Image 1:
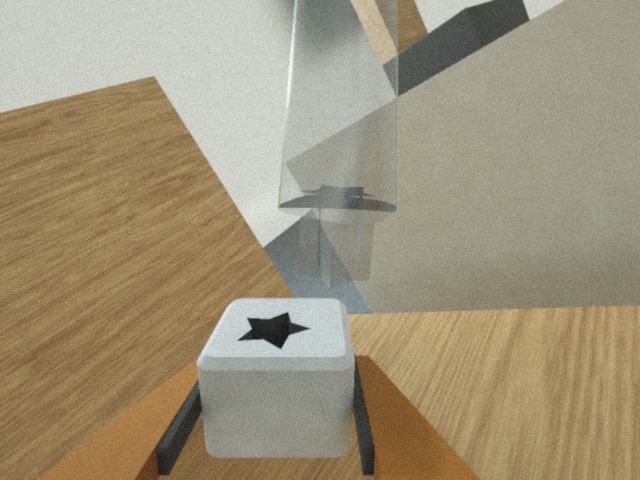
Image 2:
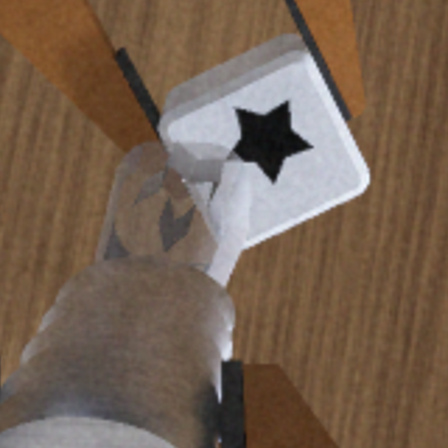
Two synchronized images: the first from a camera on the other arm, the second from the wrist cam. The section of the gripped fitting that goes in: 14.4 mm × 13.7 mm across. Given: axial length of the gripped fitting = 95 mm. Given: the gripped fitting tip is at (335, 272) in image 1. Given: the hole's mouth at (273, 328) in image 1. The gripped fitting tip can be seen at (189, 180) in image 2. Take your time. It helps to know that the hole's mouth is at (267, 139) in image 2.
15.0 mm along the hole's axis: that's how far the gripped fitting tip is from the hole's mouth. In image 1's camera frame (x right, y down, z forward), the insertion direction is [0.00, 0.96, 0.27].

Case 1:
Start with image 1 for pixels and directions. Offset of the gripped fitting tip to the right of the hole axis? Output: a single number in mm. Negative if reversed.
13.8

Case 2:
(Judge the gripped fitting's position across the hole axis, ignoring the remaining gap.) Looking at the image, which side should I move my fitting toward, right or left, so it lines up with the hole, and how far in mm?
Left, 13.8 mm

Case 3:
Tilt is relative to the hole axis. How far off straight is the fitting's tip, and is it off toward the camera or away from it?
4°, away from the camera

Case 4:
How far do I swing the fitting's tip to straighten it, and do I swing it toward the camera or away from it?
4°, toward the camera

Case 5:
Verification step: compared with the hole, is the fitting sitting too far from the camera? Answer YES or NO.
NO

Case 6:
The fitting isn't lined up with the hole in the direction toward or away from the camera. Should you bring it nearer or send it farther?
Farther

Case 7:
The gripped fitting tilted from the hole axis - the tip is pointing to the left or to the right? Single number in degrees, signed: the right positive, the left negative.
-1

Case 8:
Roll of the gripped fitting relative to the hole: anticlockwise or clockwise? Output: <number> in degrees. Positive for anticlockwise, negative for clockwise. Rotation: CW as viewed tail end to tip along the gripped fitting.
-28

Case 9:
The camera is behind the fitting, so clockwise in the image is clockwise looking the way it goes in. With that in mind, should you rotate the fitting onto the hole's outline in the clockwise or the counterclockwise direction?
Rotate it in the counterclockwise direction.
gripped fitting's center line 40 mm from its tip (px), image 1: (344, 59)
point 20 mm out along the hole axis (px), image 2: (273, 171)
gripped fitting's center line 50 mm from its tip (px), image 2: (154, 283)
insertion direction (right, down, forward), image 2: [0.00, -0.15, 0.99]
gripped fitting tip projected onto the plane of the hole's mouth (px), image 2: (192, 156)
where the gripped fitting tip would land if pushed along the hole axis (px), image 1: (334, 336)
